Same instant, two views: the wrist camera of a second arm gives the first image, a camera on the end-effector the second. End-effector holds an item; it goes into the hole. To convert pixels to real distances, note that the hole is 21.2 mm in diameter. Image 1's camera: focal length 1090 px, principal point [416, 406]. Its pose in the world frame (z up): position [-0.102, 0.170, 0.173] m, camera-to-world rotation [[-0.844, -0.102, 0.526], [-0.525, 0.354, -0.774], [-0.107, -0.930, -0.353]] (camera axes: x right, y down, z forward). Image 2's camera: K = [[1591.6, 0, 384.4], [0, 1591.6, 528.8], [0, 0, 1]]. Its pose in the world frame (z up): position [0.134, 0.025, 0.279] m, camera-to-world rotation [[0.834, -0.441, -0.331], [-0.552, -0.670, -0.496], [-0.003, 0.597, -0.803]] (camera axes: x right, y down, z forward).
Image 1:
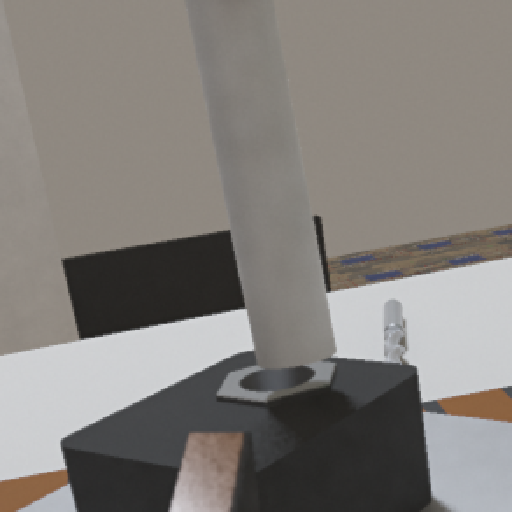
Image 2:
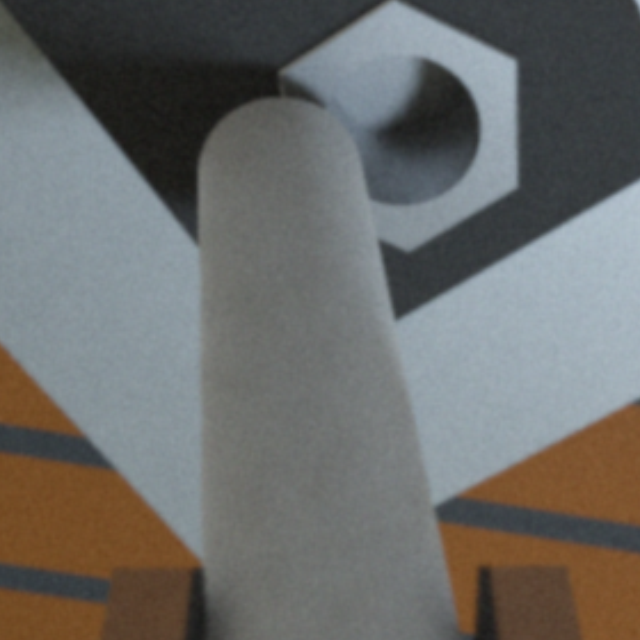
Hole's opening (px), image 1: [277, 378]
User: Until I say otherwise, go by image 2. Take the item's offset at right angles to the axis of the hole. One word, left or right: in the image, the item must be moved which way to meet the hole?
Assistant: right
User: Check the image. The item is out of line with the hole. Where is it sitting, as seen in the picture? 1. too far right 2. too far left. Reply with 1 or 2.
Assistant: 2
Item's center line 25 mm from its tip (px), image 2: [290, 264]
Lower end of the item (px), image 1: [297, 357]
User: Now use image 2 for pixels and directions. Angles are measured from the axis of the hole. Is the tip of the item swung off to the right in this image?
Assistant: No.
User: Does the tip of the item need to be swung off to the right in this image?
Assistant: Yes.
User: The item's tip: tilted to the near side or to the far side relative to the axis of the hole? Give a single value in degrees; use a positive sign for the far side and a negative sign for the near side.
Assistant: 1
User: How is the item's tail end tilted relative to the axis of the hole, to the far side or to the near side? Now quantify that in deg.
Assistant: Near side, 1°
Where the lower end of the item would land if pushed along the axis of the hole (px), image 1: [302, 391]
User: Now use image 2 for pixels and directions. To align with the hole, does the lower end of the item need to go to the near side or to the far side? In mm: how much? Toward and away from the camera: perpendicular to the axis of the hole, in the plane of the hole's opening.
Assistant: Near side, 3.1 mm
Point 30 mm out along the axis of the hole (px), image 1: [260, 272]
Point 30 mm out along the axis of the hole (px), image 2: [403, 233]
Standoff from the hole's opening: 9.4 mm
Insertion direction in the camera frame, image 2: [0.00, -0.60, 0.80]
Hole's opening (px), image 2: [401, 132]
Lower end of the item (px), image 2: [280, 176]
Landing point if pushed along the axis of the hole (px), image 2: [284, 146]
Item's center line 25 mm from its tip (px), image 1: [279, 263]
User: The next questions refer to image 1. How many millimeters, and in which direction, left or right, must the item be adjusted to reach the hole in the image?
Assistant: 6.1 mm, left
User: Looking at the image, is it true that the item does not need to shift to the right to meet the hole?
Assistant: Yes
